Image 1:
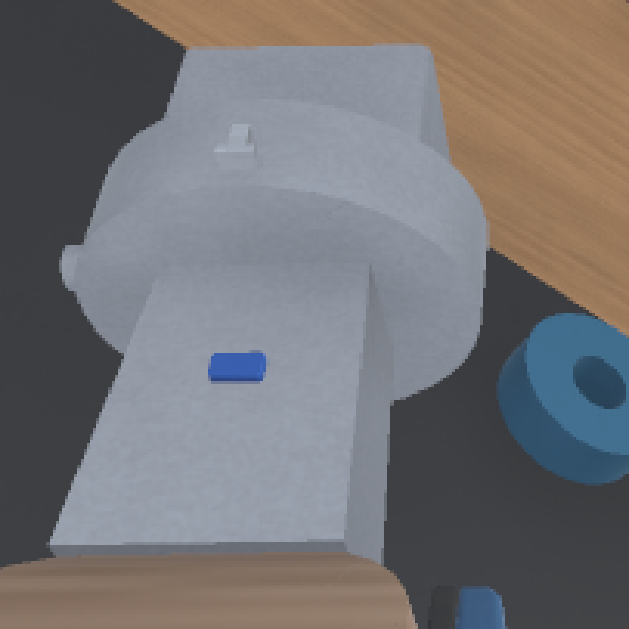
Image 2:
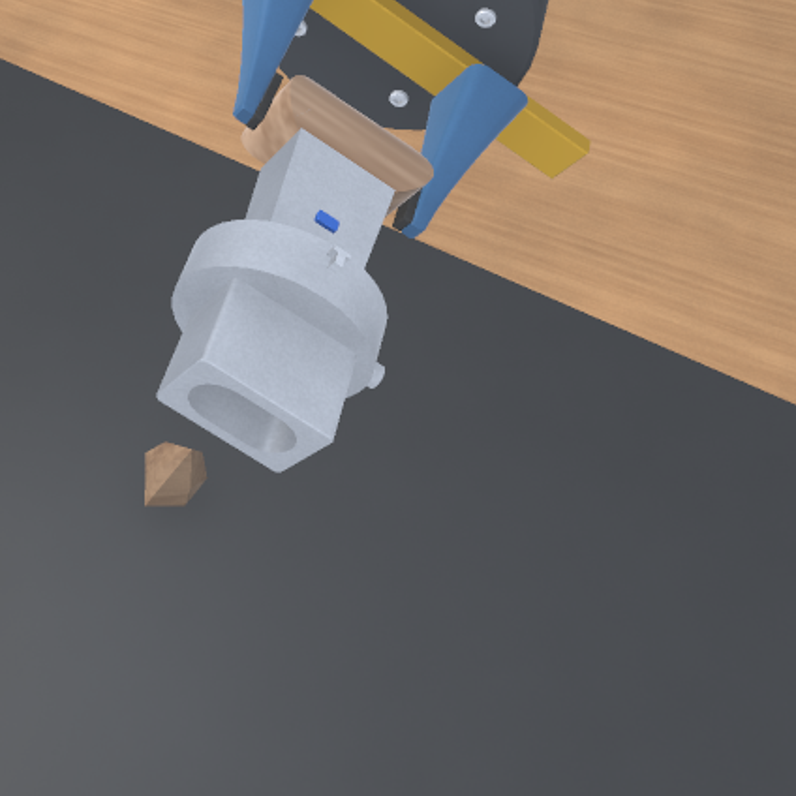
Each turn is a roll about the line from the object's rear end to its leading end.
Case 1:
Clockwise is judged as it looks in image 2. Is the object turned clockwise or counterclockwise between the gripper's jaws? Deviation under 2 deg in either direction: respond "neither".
neither
